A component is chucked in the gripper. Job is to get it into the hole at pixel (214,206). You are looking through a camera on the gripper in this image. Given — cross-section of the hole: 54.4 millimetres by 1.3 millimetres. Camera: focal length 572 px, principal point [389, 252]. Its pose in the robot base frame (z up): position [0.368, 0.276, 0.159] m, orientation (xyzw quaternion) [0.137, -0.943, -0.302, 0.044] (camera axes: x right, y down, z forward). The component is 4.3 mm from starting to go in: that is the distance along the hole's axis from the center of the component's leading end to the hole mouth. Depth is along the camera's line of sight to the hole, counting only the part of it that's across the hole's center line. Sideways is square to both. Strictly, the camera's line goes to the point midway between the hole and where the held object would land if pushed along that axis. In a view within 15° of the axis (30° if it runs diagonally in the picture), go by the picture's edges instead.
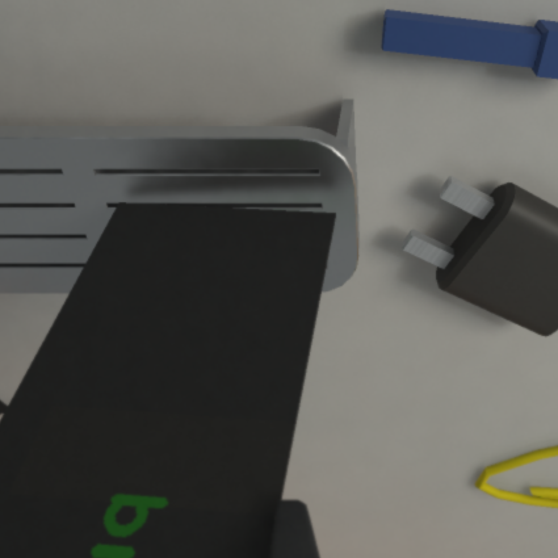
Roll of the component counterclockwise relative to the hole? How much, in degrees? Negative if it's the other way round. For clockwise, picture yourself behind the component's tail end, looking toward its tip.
0.0
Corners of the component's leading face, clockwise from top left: [124, 201], [330, 211], [330, 214], [126, 204]
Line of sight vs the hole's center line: 34.9°

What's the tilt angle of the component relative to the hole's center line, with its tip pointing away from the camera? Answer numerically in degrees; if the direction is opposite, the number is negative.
-14.4

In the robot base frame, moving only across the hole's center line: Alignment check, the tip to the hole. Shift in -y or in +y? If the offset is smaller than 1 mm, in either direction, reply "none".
+y

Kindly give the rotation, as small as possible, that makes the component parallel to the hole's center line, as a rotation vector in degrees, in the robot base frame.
[15, 0, 0]
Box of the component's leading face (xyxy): [124, 201, 330, 214]

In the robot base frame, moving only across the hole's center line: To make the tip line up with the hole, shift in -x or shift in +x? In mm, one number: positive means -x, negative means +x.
-3.9
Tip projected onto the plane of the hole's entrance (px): [231, 199]
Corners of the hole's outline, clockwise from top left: [110, 203], [317, 203], [317, 208], [111, 208]
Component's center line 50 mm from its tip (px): [157, 396]
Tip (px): [227, 208]

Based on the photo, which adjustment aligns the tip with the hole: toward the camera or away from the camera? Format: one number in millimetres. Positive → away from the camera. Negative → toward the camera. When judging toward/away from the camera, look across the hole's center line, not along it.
+4.0

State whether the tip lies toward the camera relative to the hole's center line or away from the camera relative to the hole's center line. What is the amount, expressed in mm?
Toward, 4.0 mm
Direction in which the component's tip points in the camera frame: [0.08, -0.76, 0.65]

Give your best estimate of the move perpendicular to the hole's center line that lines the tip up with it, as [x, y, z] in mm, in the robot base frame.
[3.9, 3.2, 0.0]
